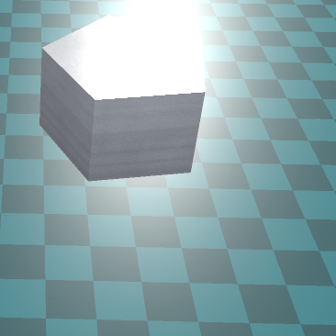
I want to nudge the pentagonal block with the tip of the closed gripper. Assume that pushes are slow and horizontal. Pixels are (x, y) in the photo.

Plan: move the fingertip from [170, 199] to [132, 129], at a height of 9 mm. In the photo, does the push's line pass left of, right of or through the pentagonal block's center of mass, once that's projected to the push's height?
Through it

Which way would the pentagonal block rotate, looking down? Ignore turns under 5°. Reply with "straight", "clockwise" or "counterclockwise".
straight
